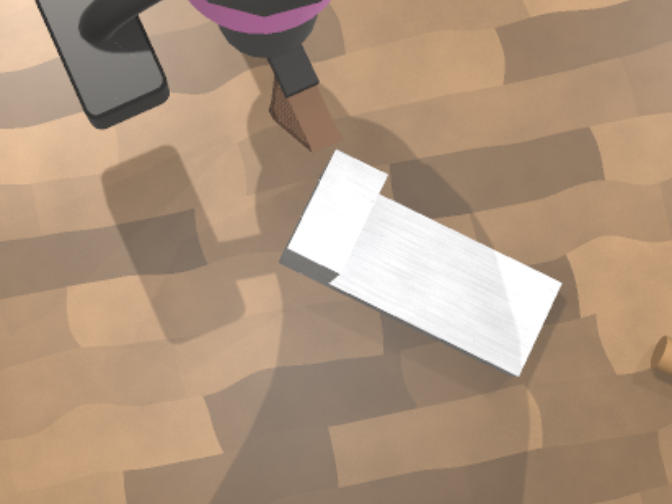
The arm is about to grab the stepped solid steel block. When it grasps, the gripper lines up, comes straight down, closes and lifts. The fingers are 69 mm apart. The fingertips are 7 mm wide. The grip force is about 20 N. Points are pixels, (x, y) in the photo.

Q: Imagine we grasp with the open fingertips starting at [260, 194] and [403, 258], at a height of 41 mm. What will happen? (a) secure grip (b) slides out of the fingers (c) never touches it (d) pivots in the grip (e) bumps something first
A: a
